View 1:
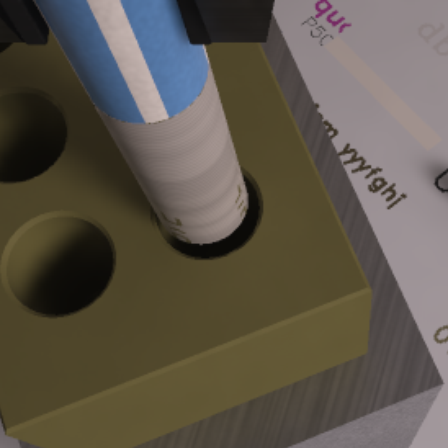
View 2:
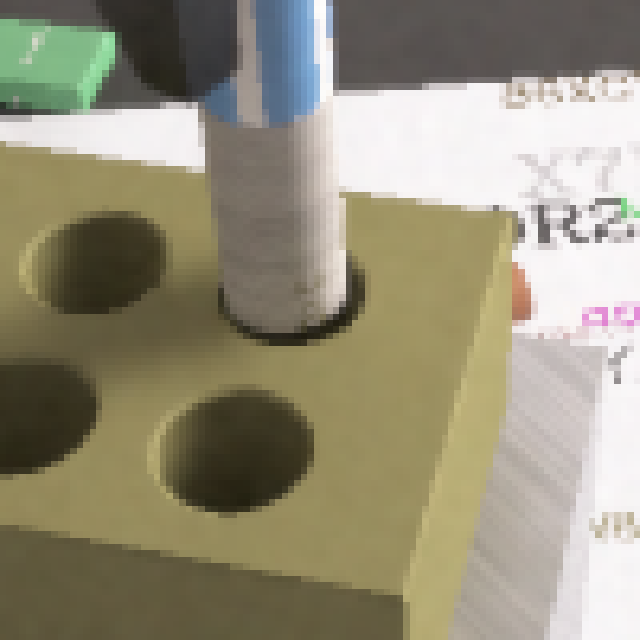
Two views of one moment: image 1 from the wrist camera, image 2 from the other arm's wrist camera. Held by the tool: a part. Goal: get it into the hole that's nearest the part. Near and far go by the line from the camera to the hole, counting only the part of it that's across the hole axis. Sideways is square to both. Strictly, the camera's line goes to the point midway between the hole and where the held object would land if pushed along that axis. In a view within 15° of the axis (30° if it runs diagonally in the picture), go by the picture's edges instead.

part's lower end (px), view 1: [203, 203]
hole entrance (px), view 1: [206, 207]
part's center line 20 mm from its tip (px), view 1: [170, 125]
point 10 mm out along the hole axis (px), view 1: [192, 173]
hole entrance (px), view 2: [292, 290]
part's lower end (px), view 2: [284, 290]
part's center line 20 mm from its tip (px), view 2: [271, 160]
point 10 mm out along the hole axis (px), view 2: [286, 227]
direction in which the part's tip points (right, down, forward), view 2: [0.03, 0.69, 0.72]
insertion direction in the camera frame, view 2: [0.03, 0.69, 0.72]
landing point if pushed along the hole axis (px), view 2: [285, 291]
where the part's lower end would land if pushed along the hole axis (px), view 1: [203, 203]
